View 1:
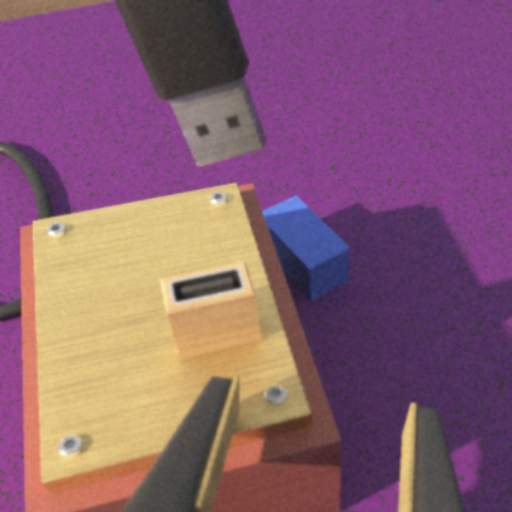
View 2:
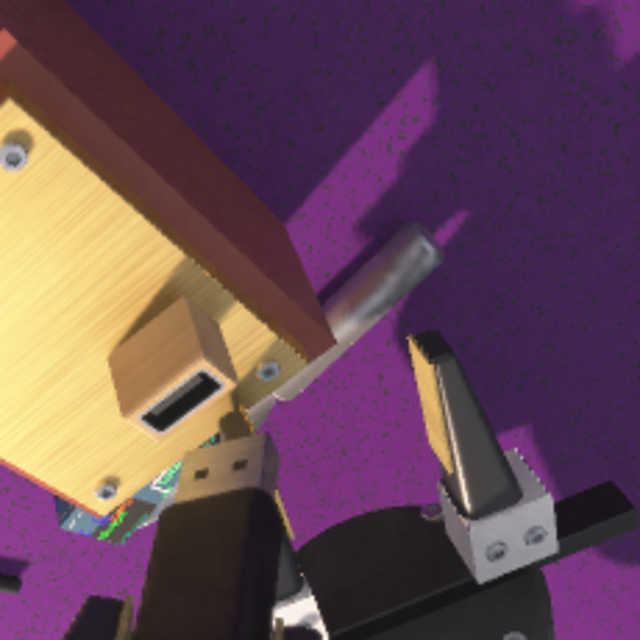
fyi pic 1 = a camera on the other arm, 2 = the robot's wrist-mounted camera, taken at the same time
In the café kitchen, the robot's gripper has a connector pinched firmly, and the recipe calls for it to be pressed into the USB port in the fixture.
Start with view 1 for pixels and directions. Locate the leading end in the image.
[232, 153]
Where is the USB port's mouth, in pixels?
[207, 285]
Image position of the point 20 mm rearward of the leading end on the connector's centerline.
[184, 30]
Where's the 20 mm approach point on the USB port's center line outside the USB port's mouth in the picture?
[188, 203]
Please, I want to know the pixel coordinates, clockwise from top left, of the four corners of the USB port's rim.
[171, 282], [237, 269], [242, 288], [175, 302]
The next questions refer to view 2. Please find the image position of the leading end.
[232, 453]
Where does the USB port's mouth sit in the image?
[181, 402]
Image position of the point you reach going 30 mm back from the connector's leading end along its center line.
[202, 628]
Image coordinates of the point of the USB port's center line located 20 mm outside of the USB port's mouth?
[210, 500]
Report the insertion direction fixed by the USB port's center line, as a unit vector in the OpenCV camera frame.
[-0.23, -0.76, 0.61]
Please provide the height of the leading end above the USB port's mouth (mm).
22 mm
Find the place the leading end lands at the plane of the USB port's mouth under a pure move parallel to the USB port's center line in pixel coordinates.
[195, 341]
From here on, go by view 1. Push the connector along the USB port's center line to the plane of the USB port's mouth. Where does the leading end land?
[246, 247]
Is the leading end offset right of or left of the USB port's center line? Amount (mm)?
right, 9 mm
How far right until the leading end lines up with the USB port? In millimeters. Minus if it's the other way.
-9
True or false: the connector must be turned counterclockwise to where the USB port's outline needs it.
True
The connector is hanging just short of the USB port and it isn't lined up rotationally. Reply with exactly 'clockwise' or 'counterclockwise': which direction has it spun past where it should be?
clockwise
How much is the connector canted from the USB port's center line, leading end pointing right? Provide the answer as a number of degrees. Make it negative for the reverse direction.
12.3
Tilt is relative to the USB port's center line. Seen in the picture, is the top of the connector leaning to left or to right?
left
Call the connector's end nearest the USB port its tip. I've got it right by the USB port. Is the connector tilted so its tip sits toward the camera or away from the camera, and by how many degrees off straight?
Tip toward the camera, 17.0°
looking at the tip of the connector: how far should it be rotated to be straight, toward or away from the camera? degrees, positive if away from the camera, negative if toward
+17.0°
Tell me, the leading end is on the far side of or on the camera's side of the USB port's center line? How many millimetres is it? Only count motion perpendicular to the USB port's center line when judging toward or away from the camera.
far side, 8 mm
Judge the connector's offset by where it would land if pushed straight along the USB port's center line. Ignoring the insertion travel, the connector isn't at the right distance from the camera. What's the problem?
It's too far from the camera.
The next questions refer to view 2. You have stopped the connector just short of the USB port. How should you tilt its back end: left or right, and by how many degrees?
Right, 18.0°
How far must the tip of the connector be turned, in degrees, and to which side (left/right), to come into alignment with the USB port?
18.0 degrees, left
